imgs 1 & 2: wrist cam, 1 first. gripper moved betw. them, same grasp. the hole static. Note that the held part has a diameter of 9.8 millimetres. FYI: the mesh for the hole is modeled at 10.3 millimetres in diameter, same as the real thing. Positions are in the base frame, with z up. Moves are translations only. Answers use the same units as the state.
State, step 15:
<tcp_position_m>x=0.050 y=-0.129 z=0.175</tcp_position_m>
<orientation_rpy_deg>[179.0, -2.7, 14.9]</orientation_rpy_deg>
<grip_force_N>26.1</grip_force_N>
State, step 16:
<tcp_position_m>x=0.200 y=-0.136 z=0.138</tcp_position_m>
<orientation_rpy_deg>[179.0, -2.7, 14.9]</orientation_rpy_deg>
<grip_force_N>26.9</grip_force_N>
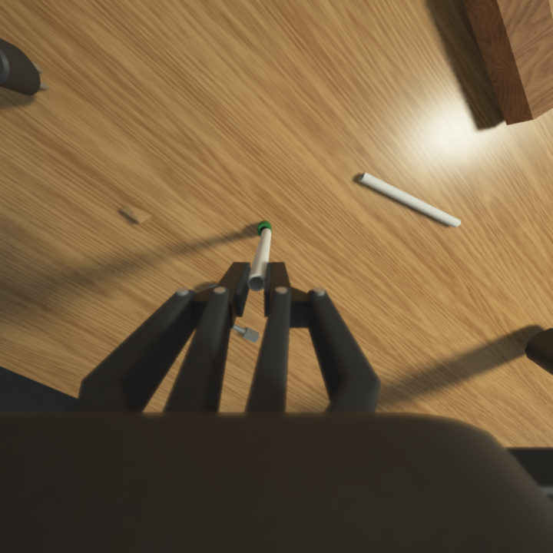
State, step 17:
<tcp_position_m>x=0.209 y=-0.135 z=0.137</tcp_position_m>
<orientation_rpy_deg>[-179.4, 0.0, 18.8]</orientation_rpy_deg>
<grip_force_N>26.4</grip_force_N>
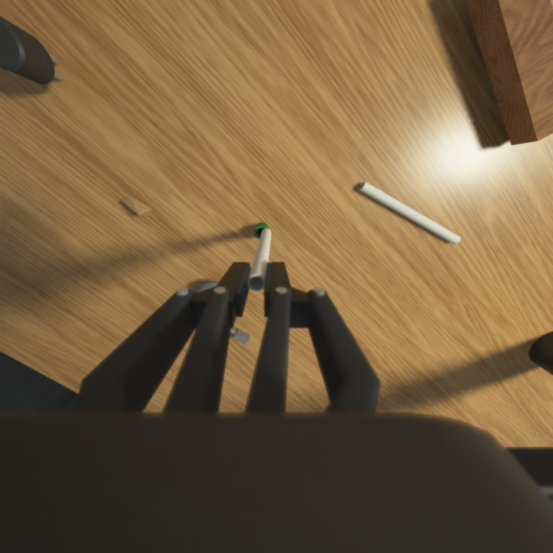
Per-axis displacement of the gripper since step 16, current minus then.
x=0.009 y=0.001 z=-0.001

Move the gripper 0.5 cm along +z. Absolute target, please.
x=0.209 y=-0.135 z=0.142
